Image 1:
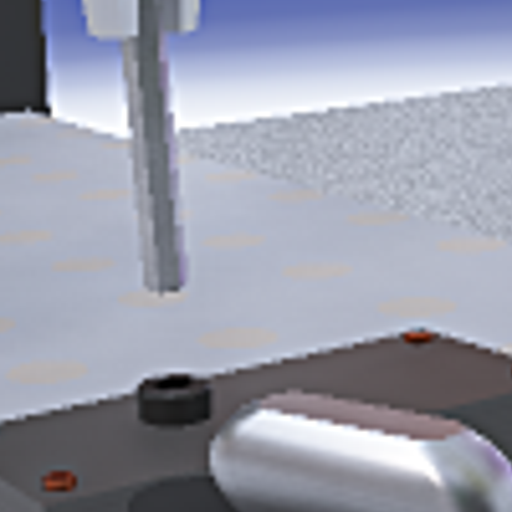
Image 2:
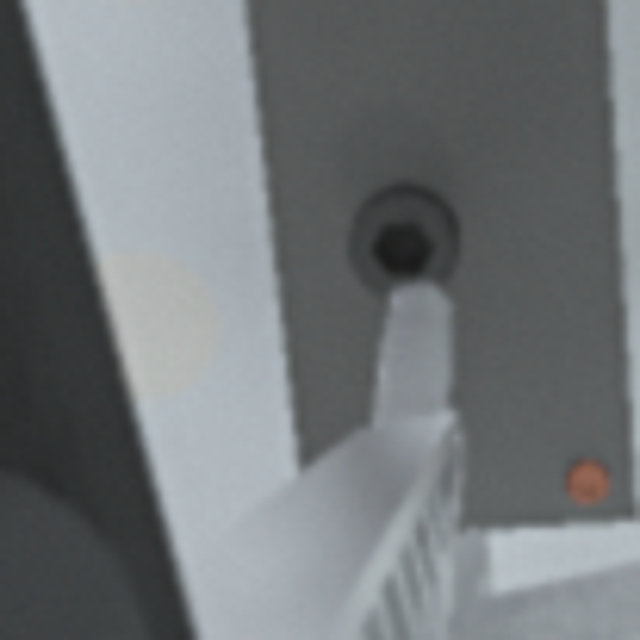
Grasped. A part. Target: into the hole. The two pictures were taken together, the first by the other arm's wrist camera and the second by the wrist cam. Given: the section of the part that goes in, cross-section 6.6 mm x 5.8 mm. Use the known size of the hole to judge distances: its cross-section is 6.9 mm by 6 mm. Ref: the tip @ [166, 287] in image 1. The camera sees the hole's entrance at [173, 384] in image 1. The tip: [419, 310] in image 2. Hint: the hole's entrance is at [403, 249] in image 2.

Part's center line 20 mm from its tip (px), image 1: [154, 158]
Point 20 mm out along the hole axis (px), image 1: [166, 258]
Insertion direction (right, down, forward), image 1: [0.09, 0.97, 0.24]
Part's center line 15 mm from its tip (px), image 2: [414, 370]
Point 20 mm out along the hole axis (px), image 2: [387, 307]
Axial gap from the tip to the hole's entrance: 16.2 mm
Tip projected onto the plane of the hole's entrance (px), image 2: [429, 263]
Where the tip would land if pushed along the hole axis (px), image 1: [172, 390]
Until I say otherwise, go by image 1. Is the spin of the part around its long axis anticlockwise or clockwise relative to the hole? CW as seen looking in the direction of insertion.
Anticlockwise
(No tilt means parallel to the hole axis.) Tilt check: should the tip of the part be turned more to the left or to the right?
left
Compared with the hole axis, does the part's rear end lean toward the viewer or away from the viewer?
Toward
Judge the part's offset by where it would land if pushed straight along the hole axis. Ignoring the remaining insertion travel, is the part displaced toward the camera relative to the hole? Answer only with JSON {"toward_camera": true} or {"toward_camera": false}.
{"toward_camera": true}
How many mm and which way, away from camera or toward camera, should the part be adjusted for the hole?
3.2 mm away from the camera.
